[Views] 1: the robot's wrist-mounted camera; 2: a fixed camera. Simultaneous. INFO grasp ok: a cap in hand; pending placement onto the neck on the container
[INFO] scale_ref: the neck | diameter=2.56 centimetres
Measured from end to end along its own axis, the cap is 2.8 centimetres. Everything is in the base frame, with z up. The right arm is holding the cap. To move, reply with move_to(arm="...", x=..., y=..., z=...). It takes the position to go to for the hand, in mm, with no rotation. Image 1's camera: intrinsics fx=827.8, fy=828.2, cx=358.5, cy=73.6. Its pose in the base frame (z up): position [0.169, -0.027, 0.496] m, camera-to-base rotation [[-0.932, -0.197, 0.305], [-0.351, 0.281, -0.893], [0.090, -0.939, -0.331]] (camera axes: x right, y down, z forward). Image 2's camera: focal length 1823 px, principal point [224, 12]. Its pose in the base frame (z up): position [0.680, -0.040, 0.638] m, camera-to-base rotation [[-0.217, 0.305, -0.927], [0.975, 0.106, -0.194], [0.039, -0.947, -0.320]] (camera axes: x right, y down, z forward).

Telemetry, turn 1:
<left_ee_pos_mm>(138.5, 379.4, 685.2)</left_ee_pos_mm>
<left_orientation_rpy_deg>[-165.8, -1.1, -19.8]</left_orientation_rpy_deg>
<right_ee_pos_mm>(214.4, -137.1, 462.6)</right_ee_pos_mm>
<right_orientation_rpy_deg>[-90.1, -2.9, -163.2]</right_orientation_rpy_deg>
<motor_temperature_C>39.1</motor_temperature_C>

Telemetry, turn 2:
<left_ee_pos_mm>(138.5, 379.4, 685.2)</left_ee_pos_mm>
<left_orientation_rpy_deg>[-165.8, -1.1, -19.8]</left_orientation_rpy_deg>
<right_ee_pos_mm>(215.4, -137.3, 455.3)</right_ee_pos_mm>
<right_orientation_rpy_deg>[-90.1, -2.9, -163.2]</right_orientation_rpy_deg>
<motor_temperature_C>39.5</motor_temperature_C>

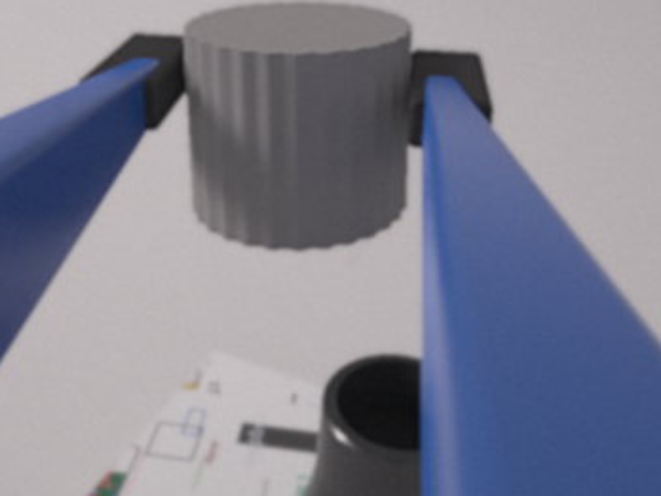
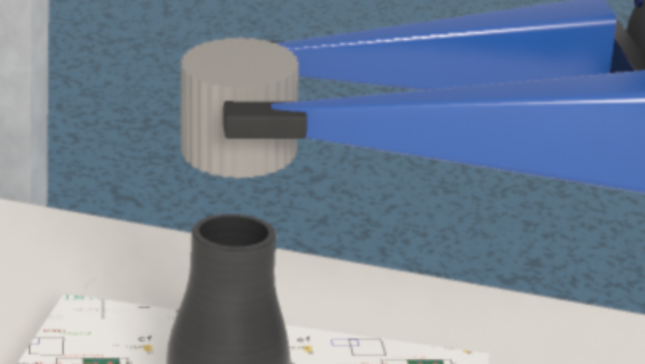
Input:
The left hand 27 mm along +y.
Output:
move_to(arm="left", x=138.5, y=406.4, z=685.2)

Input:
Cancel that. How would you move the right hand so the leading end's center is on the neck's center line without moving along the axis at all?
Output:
move_to(arm="right", x=196.9, y=-141.4, z=455.3)
